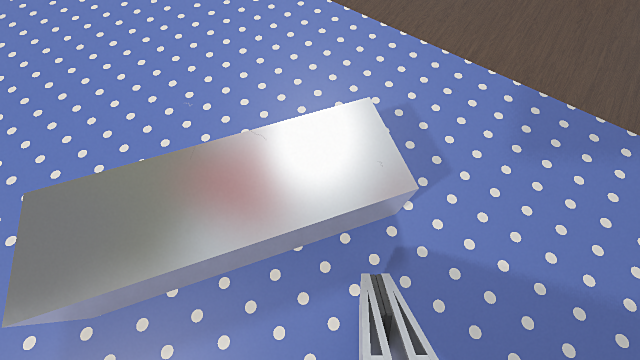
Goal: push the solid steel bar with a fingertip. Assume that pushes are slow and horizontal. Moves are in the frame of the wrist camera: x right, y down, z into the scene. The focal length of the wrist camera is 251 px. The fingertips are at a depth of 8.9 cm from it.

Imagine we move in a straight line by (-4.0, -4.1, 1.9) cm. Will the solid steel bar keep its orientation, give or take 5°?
No.

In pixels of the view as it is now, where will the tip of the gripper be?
(271, 176)

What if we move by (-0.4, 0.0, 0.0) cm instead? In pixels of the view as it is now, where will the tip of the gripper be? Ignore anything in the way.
(362, 290)

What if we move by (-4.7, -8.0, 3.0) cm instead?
(260, 94)
